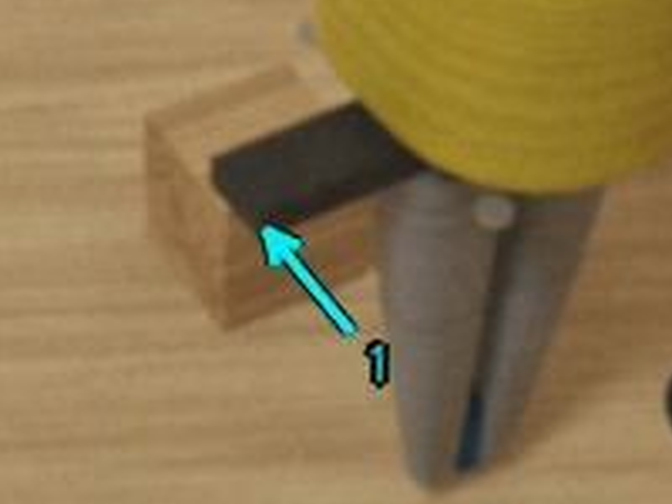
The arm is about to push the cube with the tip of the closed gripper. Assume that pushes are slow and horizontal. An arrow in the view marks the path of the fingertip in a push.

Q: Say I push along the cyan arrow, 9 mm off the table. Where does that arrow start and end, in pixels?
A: From (348, 329) to (268, 232)

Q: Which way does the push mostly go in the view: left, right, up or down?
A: up

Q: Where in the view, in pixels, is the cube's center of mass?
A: (256, 197)

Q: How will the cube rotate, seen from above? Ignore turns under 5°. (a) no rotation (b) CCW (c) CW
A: a
